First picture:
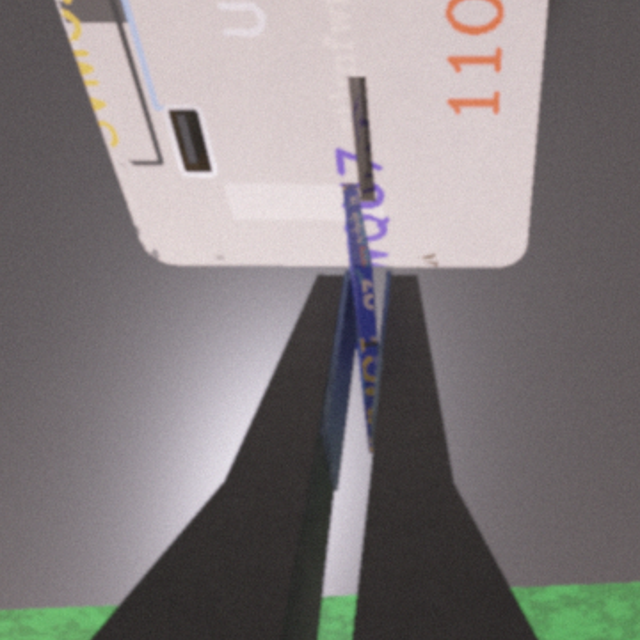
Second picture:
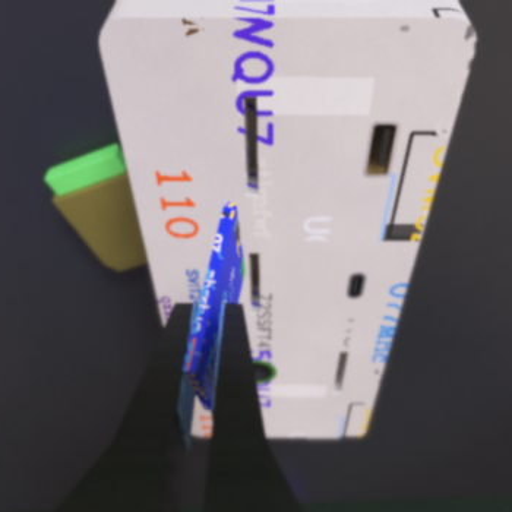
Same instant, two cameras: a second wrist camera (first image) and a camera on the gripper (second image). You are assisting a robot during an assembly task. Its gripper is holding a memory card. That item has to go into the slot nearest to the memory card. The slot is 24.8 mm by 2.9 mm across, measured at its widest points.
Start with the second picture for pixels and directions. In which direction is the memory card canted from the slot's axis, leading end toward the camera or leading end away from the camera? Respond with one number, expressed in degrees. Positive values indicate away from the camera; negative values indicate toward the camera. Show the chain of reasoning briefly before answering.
If it were straight, the memory card would be seen about 40° from end-on
It's seen about 59° from end-on
Its back end leans 59 - 40 = 19° away from the camera, so its leading end points toward the camera
Answer: -19

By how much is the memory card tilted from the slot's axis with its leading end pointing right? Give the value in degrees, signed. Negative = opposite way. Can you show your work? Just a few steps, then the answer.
Leading end at (236, 239)
30 mm back along its center line: (202, 382)
If it were straight, that would be at (227, 360)
The difference has a component of 25.4 px left
At about 5.92 px/mm, that's 25.4 / 5.92 = 4.3 mm
Its back end leans asin(4.3 / 30) = 8° that way, so its leading end points right
Answer: 8

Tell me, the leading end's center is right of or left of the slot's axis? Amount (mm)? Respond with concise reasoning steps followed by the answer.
Leading end at (236, 239), slot at (251, 150)
Gap along the axis ≈ 32.7 mm
Pushed straight in, it lands at (243, 148)
Its miss has a component of 8.5 px left
Scale that way ≈ 4.26 px/mm
Offset = 8.5 / 4.26 = 2.0 mm
Answer: Left, 2.0 mm
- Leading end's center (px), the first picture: (355, 262)
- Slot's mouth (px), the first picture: (362, 142)
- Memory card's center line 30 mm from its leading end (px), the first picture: (369, 357)
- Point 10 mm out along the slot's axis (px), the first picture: (357, 174)
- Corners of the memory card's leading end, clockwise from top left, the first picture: (341, 183), (356, 182), (368, 334), (355, 335)
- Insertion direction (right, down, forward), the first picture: [0.02, -0.71, 0.70]
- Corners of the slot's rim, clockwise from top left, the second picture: (243, 97), (256, 97), (258, 194), (246, 194)
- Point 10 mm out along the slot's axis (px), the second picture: (250, 174)
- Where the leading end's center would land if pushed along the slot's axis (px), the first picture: (374, 144)
